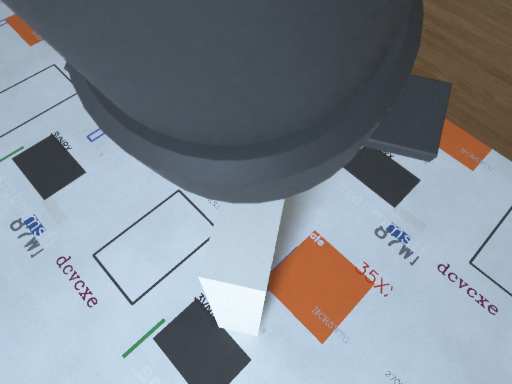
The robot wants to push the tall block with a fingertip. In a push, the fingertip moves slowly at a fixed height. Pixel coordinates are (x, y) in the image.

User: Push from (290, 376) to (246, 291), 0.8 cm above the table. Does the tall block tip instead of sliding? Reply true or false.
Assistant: false
